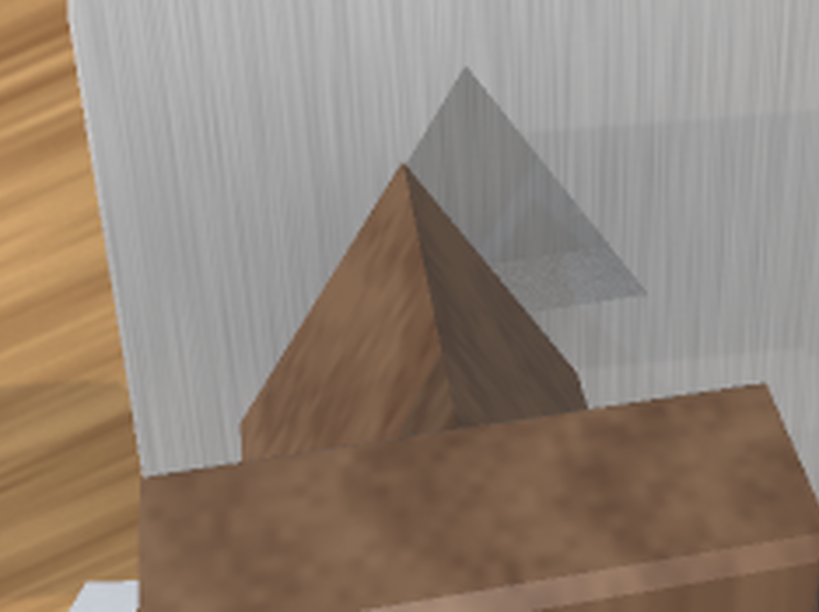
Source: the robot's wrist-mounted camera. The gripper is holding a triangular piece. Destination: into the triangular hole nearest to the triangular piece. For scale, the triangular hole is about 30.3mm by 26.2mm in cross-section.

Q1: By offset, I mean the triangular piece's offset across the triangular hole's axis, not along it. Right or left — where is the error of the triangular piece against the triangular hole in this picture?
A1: Left
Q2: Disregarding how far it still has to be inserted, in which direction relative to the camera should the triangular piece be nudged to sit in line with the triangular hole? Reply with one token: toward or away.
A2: toward
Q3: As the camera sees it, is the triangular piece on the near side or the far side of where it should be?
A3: the far side
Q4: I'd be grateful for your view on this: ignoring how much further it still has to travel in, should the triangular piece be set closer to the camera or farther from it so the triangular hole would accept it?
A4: closer
